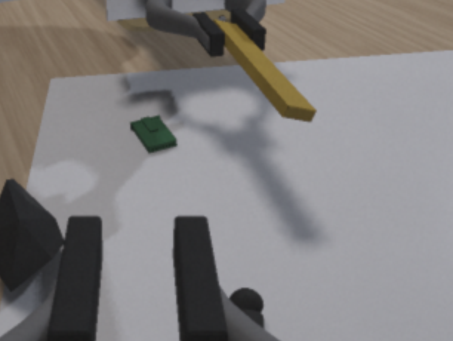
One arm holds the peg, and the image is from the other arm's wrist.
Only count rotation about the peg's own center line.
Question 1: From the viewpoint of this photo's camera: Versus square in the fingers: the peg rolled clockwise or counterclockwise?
Clockwise
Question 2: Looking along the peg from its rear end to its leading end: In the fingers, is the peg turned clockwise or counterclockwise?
Counterclockwise
